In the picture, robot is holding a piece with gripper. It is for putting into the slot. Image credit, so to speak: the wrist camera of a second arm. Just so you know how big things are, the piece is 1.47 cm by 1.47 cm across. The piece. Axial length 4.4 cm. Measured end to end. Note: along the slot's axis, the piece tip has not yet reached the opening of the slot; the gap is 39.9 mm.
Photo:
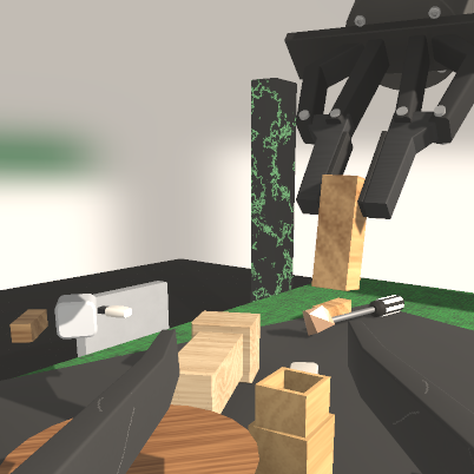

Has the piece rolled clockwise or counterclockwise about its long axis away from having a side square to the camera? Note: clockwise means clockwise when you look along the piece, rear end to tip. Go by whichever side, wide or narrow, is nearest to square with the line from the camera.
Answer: Clockwise
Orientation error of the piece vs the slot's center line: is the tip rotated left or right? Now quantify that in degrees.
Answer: 3.7° left
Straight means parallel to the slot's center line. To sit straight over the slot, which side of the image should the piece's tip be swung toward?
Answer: Right
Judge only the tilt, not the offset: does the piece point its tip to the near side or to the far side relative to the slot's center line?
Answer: Near side
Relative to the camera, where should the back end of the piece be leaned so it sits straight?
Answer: Toward the camera
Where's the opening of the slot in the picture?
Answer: [293, 380]
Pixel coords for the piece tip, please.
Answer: [335, 287]
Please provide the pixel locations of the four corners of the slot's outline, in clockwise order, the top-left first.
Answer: [262, 383], [284, 369], [323, 377], [303, 393]
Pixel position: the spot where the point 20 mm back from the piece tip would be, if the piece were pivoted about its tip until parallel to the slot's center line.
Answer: [337, 238]
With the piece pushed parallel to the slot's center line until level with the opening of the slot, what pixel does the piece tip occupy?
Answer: [331, 379]
